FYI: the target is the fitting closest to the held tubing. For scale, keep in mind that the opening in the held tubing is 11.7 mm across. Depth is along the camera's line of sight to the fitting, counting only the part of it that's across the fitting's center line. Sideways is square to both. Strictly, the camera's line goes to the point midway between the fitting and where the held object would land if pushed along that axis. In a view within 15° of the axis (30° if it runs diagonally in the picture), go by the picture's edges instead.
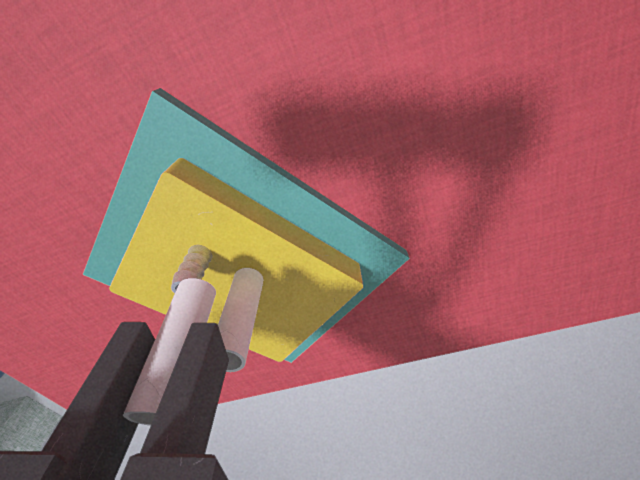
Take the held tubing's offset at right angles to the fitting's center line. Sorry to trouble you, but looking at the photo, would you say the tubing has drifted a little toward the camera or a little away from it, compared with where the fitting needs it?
toward

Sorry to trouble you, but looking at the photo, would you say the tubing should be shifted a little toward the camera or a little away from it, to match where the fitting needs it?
away

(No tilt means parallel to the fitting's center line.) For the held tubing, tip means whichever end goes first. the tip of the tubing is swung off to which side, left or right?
left

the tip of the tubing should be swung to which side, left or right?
right

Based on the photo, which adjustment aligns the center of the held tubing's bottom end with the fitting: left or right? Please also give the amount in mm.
left, 5.4 mm

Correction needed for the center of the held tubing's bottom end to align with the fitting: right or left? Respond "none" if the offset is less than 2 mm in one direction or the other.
left

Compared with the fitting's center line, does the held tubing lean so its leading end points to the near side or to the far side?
near side

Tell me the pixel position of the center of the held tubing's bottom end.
(197, 289)

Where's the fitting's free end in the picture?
(182, 289)

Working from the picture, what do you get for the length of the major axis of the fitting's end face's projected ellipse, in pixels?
23 px

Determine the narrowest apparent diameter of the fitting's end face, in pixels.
15 px

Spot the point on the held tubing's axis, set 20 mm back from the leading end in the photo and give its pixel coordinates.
(180, 335)

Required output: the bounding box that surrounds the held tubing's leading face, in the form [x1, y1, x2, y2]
[179, 277, 216, 299]

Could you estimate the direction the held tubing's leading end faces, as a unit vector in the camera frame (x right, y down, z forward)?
[0.03, -0.70, 0.71]

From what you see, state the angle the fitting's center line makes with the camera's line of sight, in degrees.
49°

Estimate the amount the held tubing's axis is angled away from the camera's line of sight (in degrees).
57°

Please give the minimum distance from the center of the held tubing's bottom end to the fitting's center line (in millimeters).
8.5 mm
